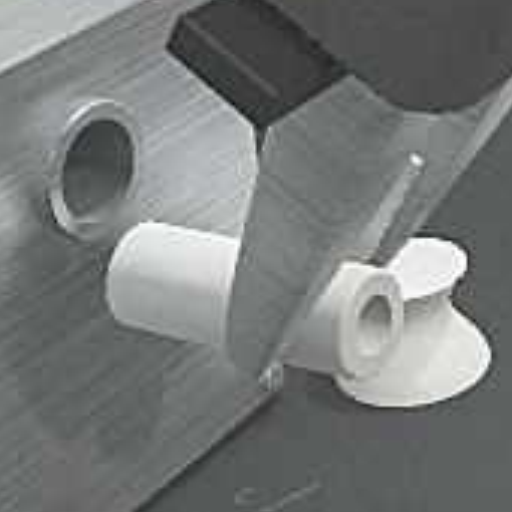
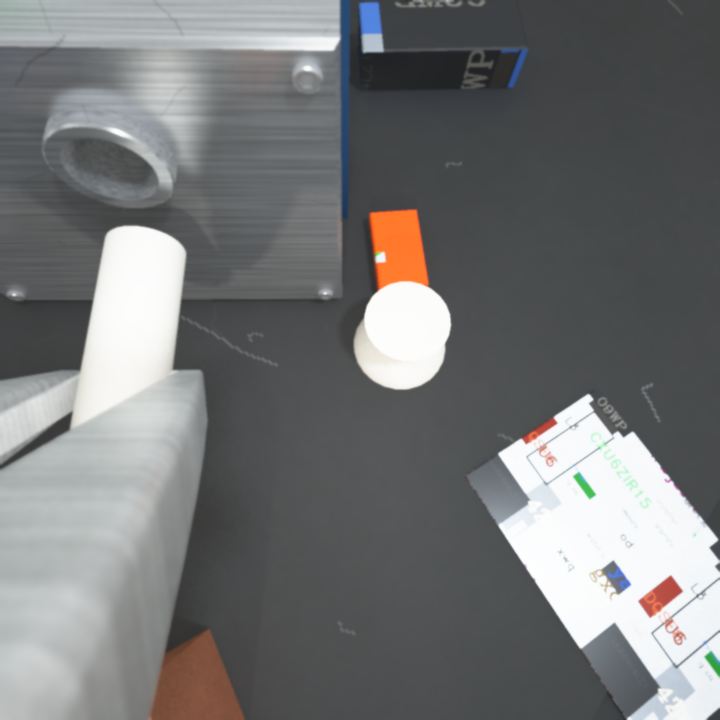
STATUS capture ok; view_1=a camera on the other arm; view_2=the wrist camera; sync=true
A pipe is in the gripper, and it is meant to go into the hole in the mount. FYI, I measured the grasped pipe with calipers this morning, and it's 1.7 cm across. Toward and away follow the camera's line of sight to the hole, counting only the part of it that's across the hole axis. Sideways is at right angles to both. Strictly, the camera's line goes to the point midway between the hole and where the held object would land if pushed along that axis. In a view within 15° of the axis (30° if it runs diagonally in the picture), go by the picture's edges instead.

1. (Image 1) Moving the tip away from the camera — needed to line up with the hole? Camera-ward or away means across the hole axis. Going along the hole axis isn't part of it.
no

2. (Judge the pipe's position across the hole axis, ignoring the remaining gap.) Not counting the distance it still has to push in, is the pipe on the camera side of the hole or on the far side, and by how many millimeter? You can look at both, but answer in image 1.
On the far side, 10 mm.

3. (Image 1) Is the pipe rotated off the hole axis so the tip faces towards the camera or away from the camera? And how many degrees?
1° away
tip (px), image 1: (142, 273)
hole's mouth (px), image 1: (98, 170)
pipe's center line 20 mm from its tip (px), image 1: (236, 294)
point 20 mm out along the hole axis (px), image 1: (192, 189)
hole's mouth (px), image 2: (111, 172)
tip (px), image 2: (146, 248)
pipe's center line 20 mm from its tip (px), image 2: (134, 328)
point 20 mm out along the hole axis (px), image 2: (95, 261)
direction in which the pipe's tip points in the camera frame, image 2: [-0.01, -0.95, 0.32]
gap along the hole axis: 6 mm
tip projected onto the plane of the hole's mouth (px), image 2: (150, 225)
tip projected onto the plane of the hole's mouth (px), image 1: (114, 267)
